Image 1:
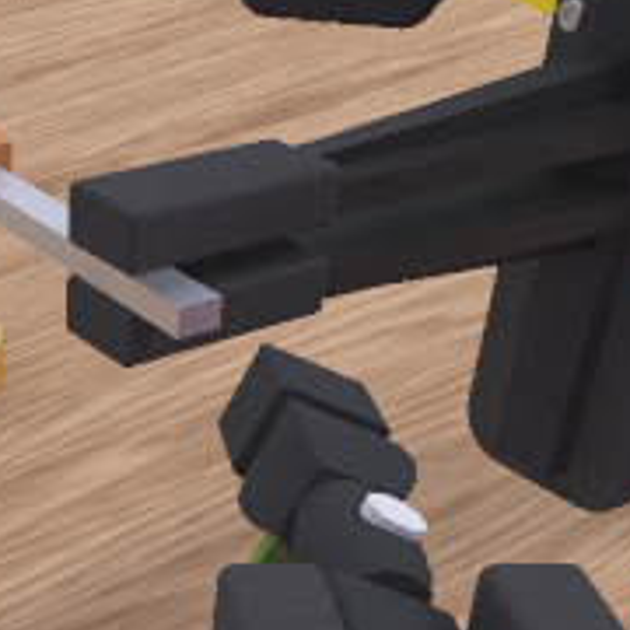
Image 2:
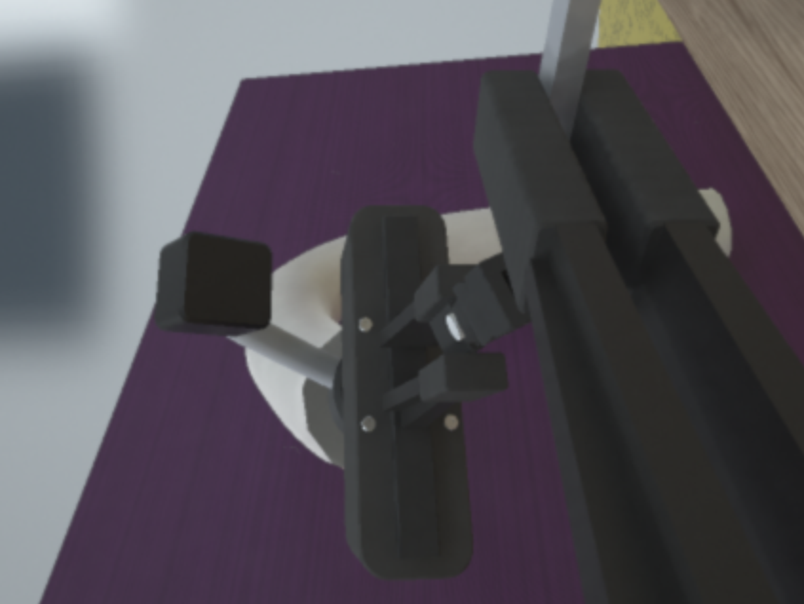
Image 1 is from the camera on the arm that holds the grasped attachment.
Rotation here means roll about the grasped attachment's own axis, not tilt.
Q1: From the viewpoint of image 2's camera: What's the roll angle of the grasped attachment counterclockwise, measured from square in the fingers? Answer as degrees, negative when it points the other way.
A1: 23

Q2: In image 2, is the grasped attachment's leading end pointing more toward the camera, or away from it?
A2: Toward
